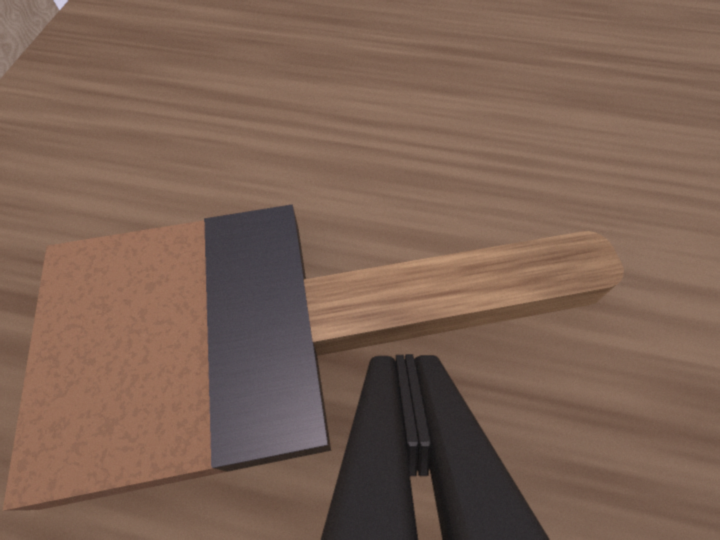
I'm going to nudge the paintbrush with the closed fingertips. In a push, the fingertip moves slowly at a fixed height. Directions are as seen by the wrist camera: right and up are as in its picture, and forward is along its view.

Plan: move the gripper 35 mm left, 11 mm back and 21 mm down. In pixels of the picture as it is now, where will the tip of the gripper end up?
(257, 470)

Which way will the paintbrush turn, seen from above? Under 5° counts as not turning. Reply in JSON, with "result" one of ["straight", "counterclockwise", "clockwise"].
{"result": "clockwise"}

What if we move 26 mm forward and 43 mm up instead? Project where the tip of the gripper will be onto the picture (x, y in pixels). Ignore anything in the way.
(395, 211)
